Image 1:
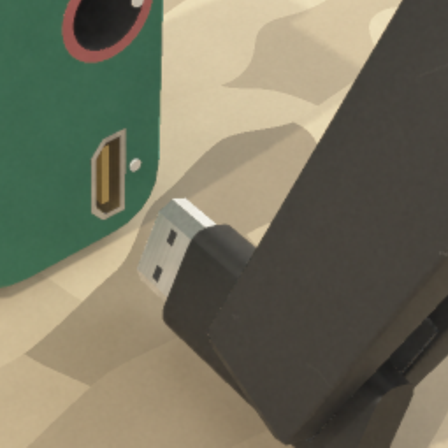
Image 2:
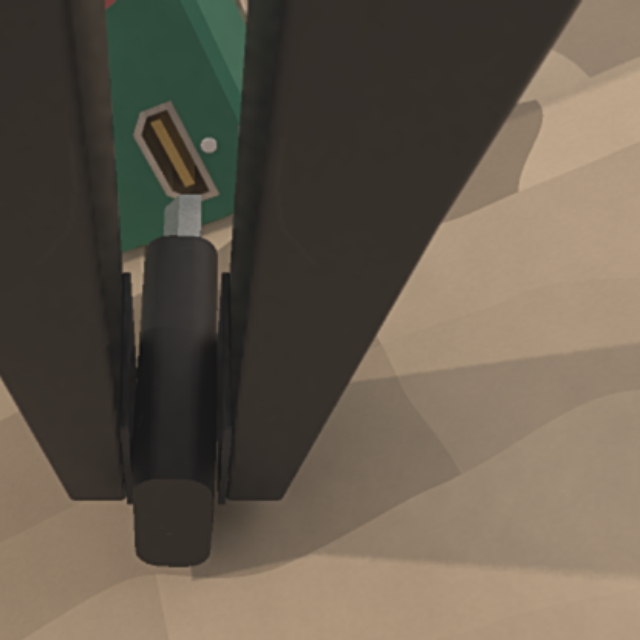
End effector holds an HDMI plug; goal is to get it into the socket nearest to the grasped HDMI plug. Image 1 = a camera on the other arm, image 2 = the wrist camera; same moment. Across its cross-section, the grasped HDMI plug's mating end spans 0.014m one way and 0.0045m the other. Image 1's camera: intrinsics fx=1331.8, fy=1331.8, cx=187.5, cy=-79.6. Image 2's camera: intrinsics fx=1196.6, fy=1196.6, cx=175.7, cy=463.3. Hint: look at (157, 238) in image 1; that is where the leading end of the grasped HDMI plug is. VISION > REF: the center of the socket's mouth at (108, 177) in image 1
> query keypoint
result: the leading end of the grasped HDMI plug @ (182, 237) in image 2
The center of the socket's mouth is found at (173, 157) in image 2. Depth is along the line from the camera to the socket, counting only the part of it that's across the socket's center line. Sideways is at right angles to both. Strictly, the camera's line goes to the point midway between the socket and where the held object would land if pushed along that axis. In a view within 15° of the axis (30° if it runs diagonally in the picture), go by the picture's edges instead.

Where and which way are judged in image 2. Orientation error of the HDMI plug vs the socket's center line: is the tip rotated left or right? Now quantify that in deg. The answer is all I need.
1° right
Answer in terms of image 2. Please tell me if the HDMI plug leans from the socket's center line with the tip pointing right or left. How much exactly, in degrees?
1° right
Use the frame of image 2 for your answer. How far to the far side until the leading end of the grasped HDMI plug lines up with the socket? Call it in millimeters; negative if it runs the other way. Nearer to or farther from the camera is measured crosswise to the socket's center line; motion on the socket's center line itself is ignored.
-3
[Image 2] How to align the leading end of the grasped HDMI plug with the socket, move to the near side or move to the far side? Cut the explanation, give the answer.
Near side
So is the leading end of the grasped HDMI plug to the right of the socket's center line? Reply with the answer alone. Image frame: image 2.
Yes
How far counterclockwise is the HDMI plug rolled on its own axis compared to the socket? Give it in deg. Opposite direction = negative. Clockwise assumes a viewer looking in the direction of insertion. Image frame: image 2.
-24
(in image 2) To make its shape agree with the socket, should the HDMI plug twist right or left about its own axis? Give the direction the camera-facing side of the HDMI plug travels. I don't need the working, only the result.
Left
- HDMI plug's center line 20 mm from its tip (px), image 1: (245, 317)
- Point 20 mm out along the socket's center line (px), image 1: (191, 248)
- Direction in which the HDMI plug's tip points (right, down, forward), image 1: [-0.63, -0.40, 0.67]
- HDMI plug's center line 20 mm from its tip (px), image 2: (178, 349)
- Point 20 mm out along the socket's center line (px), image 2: (170, 257)
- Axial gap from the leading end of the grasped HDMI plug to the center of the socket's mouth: 12 mm
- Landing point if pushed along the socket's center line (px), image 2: (183, 177)
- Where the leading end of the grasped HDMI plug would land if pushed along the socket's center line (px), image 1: (108, 195)
